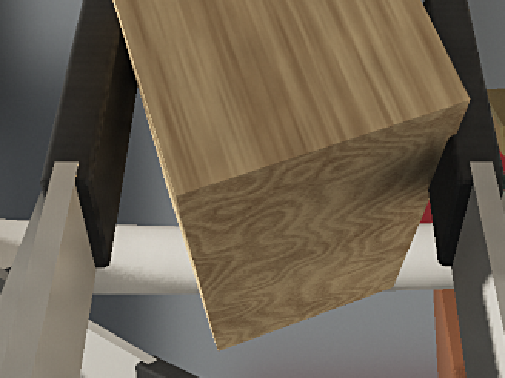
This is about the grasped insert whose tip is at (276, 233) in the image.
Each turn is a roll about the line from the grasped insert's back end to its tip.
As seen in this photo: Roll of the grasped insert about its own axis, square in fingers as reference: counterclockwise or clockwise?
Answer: counterclockwise
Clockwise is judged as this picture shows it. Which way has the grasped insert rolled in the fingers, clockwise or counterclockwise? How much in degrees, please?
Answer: counterclockwise, 19°
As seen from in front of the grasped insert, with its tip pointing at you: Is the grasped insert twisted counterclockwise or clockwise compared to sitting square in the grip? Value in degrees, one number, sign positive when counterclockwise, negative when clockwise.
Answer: -19
